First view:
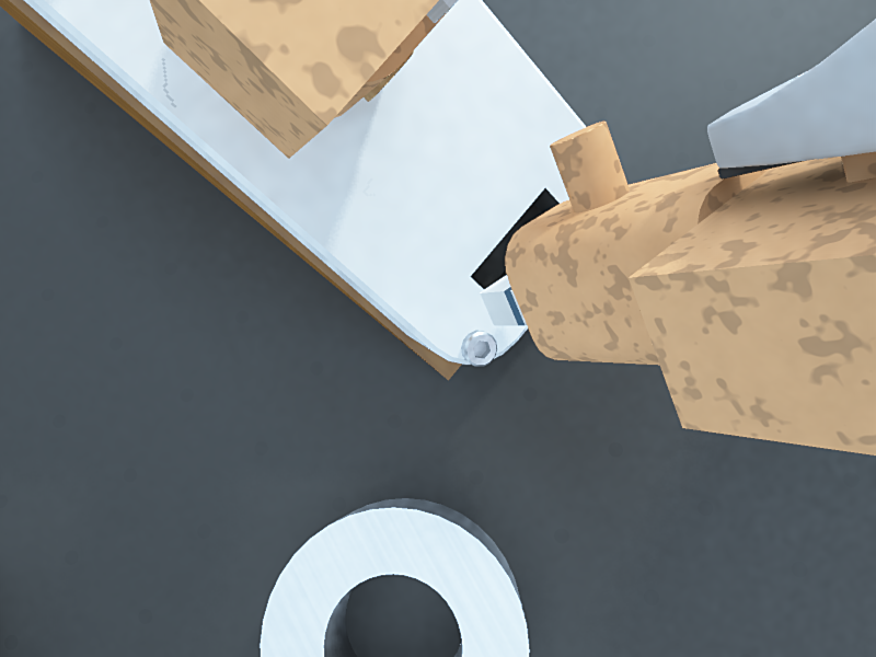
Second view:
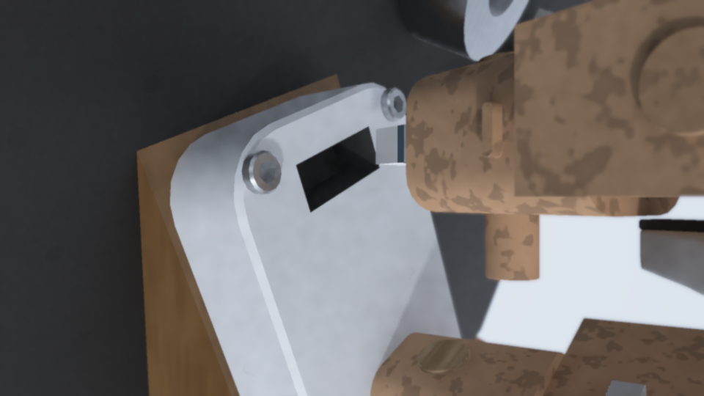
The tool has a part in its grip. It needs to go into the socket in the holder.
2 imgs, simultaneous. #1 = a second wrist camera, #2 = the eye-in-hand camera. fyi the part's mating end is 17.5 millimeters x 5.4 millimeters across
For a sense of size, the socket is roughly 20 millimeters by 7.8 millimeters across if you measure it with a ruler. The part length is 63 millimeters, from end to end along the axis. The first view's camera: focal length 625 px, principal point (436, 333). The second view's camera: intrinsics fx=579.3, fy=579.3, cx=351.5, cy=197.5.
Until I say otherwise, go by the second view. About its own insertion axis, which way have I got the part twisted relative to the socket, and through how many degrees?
Clockwise, through 23 degrees.
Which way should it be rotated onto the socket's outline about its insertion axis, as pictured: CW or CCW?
CCW
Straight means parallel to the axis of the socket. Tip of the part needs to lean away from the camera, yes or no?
No
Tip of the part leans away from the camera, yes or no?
Yes
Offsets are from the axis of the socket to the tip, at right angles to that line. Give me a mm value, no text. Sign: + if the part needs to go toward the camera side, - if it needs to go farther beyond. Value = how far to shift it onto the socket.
6.8
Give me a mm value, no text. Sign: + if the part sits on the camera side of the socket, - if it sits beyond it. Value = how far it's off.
-6.8
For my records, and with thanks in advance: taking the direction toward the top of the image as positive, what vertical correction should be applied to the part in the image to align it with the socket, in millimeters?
-1.6 mm
